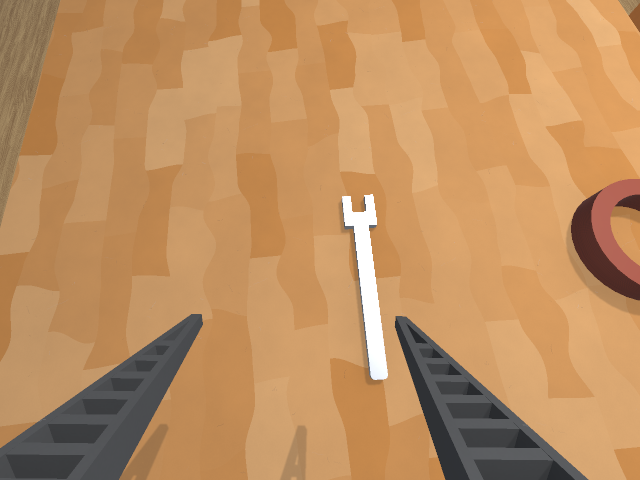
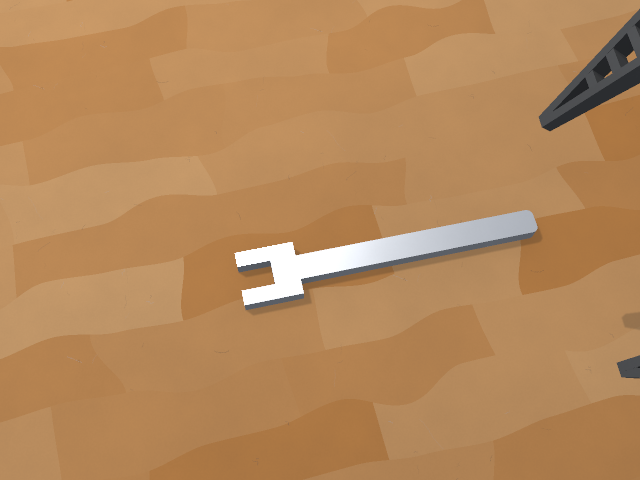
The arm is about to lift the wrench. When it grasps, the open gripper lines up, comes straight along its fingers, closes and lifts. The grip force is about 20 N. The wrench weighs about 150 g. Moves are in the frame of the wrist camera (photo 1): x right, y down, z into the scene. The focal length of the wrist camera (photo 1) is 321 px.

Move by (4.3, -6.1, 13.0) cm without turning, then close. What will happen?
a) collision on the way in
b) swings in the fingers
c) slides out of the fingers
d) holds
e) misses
e

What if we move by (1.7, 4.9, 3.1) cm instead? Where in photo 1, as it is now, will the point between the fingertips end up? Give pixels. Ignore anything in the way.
(332, 391)

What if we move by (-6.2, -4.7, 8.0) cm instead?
(220, 229)
